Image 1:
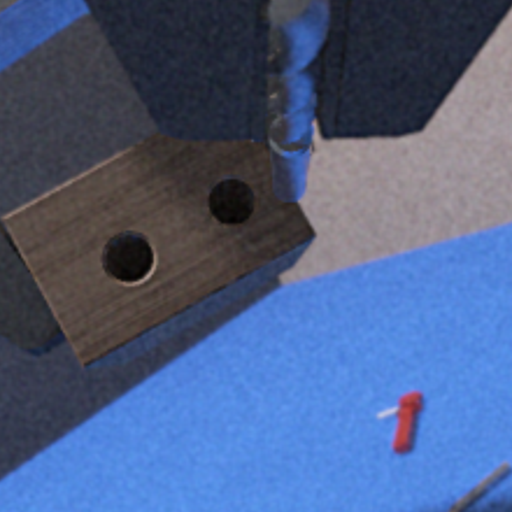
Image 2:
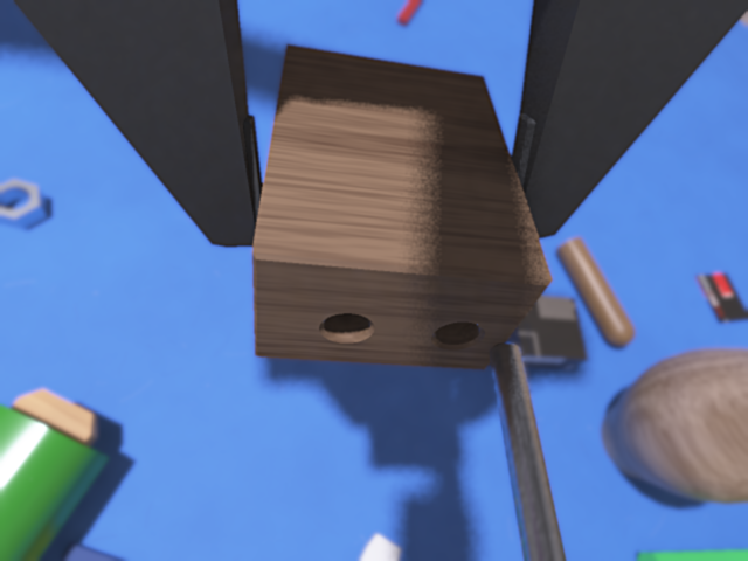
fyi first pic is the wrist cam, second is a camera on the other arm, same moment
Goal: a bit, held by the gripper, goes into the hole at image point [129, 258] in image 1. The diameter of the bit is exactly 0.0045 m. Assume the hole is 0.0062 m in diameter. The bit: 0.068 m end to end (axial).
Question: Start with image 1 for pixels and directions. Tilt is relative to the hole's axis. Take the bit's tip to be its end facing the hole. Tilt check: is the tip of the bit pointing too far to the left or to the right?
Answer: right
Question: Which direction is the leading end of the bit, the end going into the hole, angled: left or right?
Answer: right
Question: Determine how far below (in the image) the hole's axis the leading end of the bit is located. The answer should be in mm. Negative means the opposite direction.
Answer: -9
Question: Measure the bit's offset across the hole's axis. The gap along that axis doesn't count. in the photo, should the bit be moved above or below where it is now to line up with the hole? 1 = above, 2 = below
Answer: 2
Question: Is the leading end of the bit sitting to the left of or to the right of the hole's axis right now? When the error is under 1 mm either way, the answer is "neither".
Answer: right
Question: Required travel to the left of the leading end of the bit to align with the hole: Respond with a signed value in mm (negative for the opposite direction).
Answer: 21
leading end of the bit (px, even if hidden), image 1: (289, 186)
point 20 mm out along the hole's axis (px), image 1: (110, 240)
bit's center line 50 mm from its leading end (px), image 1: (292, 79)
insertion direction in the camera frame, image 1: [-0.03, 0.13, 0.99]
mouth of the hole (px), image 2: (346, 328)
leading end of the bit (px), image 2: (504, 349)
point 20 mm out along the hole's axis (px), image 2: (346, 491)
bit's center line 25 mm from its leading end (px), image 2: (542, 548)
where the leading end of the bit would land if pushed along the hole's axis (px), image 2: (504, 347)
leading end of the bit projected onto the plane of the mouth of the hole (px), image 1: (289, 186)
